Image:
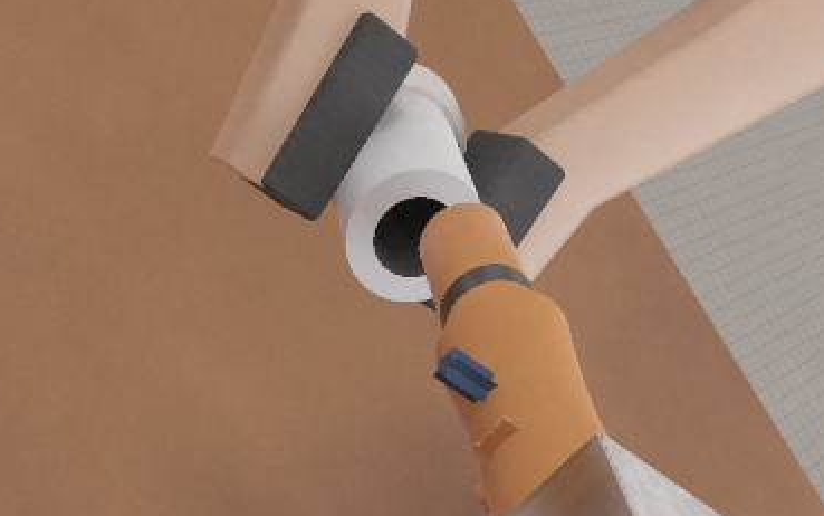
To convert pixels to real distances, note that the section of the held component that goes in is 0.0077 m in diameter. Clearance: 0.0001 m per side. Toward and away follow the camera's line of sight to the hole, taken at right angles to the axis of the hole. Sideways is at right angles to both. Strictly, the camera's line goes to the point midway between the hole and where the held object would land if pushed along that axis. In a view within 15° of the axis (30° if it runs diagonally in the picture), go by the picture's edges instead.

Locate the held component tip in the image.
[462, 242]
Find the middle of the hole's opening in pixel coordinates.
[415, 238]
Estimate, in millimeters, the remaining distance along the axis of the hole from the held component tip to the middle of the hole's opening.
6 mm
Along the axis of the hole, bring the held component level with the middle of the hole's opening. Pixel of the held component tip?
[451, 213]
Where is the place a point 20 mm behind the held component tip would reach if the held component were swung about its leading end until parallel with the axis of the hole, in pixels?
[505, 363]
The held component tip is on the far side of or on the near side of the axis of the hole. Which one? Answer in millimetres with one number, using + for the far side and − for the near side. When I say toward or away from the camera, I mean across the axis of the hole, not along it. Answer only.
-1
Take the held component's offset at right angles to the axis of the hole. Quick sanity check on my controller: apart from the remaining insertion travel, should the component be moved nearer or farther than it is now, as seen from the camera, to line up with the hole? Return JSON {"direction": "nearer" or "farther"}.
{"direction": "farther"}
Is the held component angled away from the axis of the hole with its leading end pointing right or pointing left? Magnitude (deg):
0 degrees
